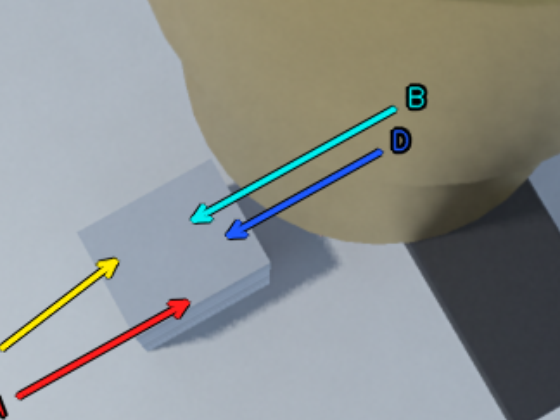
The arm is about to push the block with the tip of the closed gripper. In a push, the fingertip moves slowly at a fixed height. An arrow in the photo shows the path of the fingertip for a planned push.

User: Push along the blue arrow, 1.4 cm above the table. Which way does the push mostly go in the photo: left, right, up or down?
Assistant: left

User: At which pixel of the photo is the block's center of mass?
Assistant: [177, 259]

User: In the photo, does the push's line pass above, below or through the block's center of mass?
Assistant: Through it

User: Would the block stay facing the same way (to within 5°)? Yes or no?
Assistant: Yes
